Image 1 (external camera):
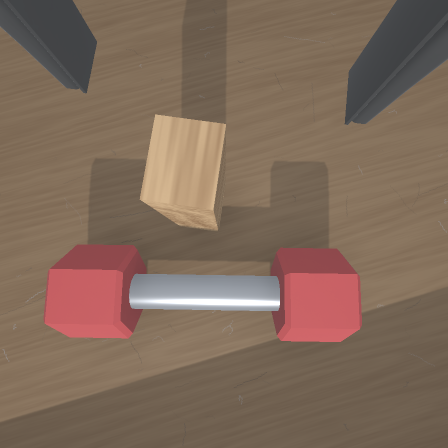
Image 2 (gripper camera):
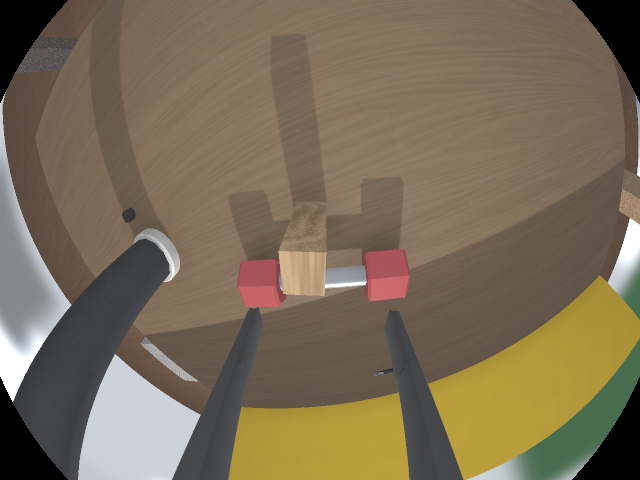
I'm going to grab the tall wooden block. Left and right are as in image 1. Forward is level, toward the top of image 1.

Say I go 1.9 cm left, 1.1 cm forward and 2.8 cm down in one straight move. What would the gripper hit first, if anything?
Nothing
